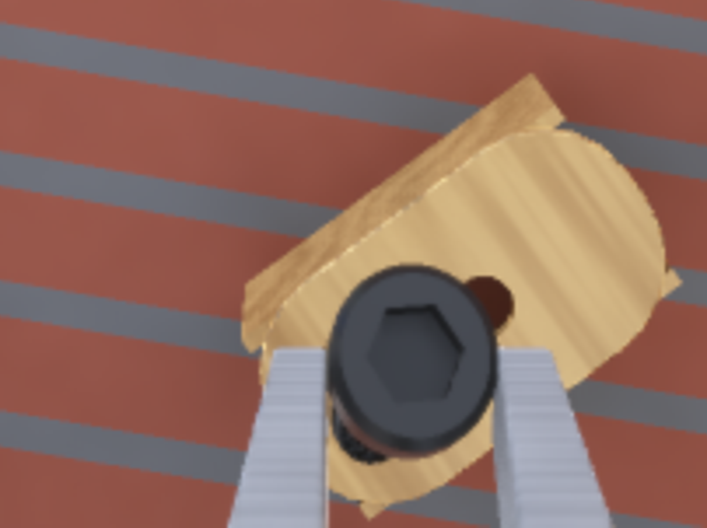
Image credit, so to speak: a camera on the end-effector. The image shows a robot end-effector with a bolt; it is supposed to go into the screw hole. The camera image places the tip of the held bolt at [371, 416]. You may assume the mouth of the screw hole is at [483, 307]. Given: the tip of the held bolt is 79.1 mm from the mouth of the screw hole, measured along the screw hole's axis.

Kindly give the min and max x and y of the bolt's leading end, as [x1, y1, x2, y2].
[330, 371, 412, 463]

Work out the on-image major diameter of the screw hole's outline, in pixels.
65

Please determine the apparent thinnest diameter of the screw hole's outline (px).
62

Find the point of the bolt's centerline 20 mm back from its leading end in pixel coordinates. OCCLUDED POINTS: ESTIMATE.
[388, 392]

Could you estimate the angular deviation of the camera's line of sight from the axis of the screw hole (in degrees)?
22.9

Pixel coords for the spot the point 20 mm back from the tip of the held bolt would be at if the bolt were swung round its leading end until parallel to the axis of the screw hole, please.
[382, 511]

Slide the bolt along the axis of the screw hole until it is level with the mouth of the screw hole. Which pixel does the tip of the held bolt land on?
[346, 195]

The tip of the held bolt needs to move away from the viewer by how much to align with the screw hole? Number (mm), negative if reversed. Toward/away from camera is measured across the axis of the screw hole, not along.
24.4

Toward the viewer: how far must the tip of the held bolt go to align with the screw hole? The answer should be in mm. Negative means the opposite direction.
-24.4

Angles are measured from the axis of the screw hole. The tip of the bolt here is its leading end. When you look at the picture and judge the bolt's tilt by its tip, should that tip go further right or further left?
The tip should go further right.

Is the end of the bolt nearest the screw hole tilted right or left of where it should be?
left

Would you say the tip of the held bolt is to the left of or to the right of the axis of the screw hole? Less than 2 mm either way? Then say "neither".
Left

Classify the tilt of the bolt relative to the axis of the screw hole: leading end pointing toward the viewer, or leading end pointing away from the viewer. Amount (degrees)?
30.5 deg away
